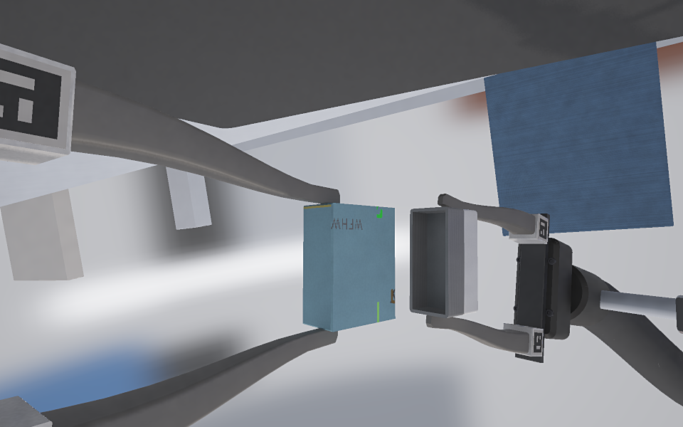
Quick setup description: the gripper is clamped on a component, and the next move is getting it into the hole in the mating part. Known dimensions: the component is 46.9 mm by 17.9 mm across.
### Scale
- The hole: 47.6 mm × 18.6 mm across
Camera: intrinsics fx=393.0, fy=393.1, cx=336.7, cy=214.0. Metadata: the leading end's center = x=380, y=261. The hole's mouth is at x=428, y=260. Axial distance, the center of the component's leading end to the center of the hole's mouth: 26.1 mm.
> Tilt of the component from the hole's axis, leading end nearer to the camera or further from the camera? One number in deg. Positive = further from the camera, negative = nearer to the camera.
0.2
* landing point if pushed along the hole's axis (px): x=416, y=260

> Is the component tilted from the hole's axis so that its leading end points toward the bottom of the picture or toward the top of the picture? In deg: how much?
up, 1.2°

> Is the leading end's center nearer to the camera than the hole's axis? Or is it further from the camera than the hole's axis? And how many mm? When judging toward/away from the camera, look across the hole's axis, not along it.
further, 7 mm

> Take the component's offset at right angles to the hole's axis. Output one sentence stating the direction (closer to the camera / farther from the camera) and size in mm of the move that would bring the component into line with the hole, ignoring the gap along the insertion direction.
Move it 7 mm closer to the camera.
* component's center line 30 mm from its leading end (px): x=329, y=264
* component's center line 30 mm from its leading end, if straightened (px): x=328, y=263
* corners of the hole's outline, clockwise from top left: x=412, y=211, x=445, y=209, x=445, y=314, x=412, y=309

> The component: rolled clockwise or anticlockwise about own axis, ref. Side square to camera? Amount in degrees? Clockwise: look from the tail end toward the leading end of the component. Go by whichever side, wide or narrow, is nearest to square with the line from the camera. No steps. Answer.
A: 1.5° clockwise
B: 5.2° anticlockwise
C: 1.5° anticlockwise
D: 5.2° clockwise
D
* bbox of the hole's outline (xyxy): [412, 209, 445, 314]
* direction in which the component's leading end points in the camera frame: [0.74, 0.04, 0.67]
